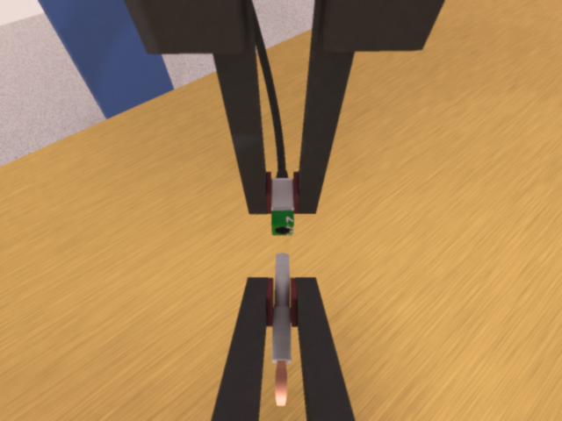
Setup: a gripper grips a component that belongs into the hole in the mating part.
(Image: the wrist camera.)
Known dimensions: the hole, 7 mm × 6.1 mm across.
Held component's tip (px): (282, 255)
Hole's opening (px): (282, 230)
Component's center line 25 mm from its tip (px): (281, 315)
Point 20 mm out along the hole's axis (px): (282, 277)
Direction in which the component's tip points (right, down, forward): [0.02, -0.87, 0.50]
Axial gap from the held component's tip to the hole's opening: 6.7 mm
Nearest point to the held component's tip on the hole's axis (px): (282, 245)
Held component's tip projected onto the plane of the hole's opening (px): (282, 240)

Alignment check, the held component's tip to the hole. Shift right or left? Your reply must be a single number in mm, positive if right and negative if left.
0.1

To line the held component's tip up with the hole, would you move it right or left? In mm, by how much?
0.1 mm right

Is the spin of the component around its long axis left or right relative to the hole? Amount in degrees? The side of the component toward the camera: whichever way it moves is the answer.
Can't tell exactly from this view: probably between 25° left and 5° right. I'd look again from closer, or from another side.

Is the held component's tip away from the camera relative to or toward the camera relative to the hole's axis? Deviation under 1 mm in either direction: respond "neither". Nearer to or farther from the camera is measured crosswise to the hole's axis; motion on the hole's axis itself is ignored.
Away

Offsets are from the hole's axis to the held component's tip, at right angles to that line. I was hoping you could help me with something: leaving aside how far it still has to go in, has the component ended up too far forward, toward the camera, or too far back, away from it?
back
